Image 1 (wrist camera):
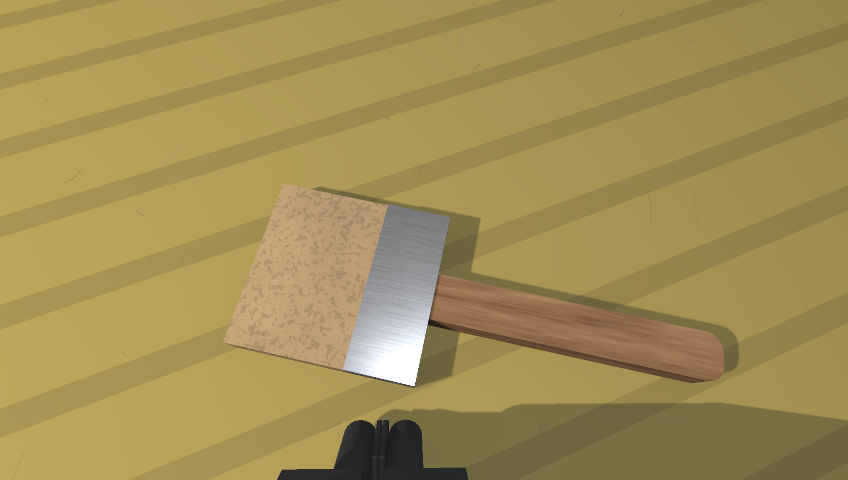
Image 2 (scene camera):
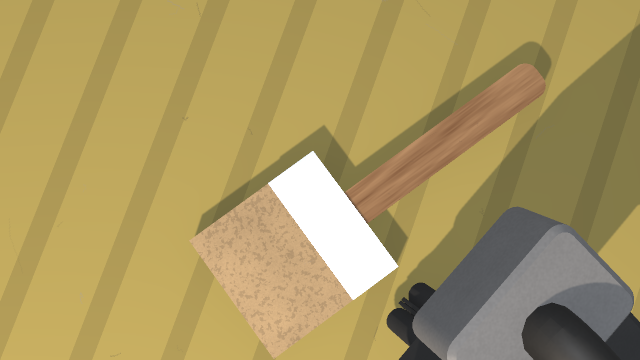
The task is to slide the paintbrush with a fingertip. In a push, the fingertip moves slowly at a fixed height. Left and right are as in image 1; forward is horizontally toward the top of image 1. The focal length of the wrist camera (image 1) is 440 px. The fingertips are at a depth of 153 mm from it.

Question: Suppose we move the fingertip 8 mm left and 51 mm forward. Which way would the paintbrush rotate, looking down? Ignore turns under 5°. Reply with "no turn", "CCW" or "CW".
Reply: CW
